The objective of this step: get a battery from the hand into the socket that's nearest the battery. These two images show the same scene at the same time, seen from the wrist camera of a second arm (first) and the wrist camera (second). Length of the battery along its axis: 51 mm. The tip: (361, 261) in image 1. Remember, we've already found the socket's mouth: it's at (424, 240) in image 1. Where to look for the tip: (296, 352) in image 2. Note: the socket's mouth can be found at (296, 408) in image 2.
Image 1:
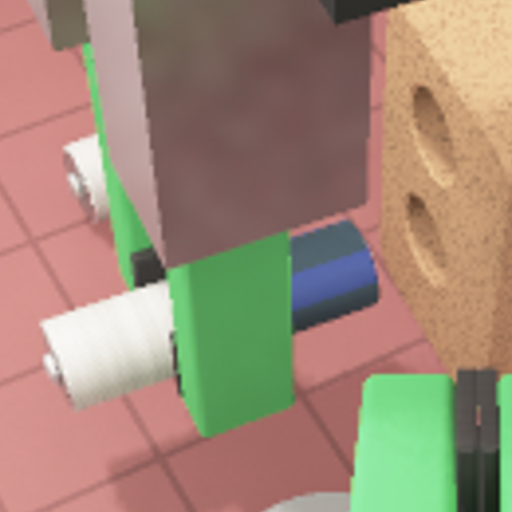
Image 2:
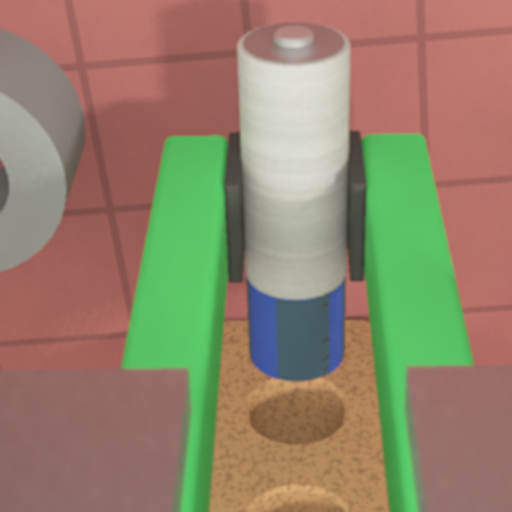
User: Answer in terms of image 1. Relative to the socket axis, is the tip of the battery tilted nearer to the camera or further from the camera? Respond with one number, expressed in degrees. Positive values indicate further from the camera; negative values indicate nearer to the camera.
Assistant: 0.0

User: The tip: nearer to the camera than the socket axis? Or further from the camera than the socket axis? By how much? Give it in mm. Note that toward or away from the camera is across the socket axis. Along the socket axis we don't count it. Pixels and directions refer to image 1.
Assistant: Further, 0.1 mm

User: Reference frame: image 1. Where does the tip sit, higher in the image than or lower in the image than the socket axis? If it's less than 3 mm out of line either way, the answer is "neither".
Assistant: neither
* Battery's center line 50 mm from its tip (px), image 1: (55, 368)
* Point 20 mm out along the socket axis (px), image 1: (309, 280)
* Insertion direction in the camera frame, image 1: [0.89, -0.35, 0.29]
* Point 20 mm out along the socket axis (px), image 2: (295, 303)
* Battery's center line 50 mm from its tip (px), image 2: (293, 41)
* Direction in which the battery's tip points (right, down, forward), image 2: [0.01, 0.86, 0.50]
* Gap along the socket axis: 11.0 mm
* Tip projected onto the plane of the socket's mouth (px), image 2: (297, 408)
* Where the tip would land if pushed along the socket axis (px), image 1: (424, 240)

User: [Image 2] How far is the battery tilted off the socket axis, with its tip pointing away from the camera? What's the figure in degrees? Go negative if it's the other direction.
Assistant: 0.0

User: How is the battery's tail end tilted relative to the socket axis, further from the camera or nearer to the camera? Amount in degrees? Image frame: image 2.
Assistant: 0.0°
